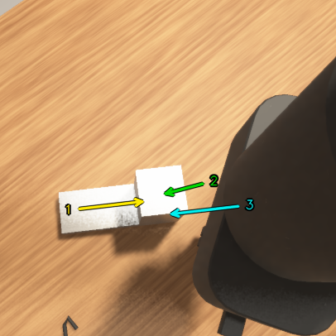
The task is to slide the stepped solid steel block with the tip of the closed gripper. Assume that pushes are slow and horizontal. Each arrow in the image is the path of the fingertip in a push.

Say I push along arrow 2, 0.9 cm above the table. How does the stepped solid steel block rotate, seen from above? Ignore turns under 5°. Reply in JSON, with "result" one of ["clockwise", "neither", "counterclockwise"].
{"result": "neither"}
